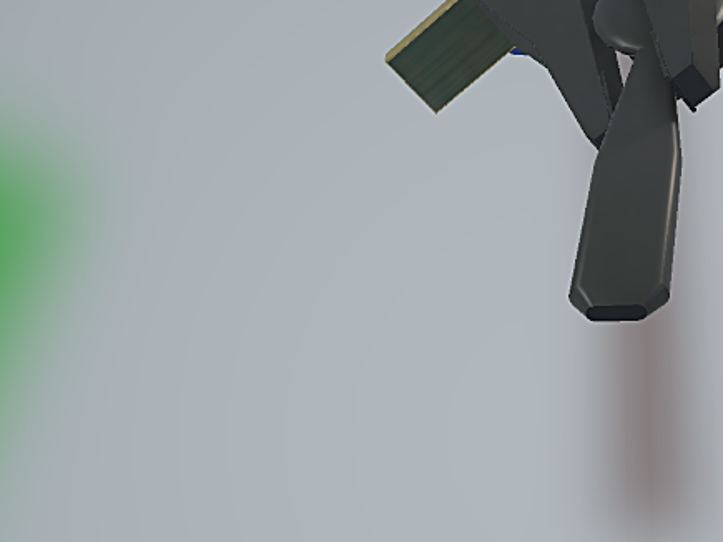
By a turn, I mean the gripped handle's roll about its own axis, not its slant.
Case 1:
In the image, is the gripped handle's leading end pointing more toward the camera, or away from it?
toward
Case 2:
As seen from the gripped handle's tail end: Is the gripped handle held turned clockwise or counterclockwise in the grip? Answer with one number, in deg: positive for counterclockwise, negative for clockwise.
31
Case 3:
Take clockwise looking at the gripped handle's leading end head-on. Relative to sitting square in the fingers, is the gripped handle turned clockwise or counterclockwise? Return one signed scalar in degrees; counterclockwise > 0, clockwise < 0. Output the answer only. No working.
-31
